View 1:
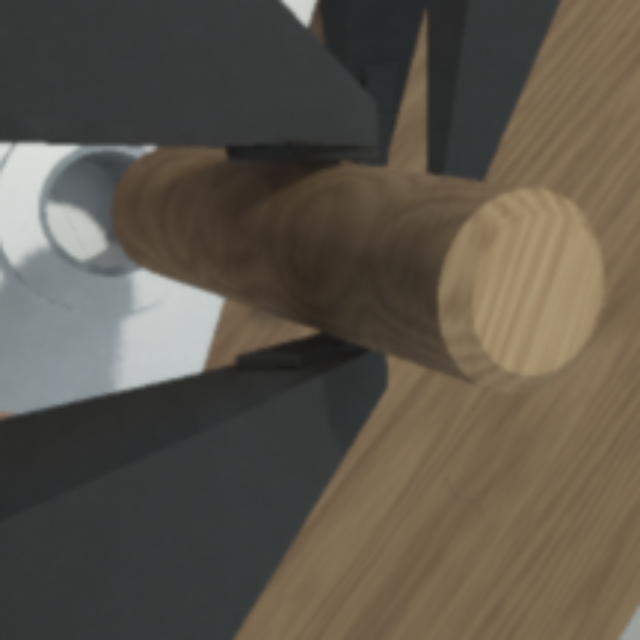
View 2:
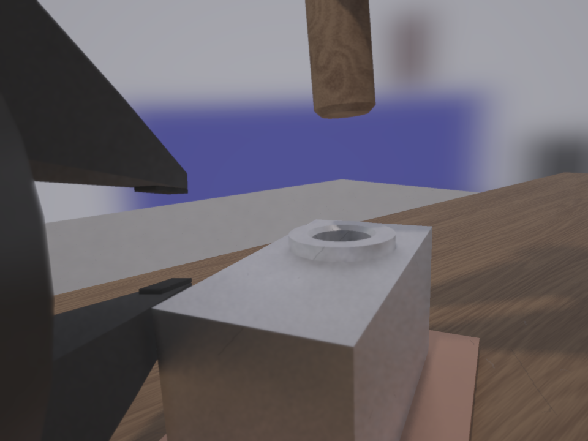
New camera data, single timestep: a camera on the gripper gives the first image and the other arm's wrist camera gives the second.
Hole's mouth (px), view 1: [112, 208]
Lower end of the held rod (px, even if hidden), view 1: [176, 209]
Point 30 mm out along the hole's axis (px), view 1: [174, 206]
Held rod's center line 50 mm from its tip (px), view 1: [361, 252]
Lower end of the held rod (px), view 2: [345, 114]
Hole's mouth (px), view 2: [341, 232]
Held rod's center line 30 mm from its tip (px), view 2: [337, 8]
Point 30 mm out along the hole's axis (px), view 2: [339, 134]
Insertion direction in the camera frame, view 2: [0.04, 0.98, 0.21]
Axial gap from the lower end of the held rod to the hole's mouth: 35.7 mm
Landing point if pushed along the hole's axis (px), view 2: [346, 232]
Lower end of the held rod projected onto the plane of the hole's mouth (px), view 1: [102, 211]

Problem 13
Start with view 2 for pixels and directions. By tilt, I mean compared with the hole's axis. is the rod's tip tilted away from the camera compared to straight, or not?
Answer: no

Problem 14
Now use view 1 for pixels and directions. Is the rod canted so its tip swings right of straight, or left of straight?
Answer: Left
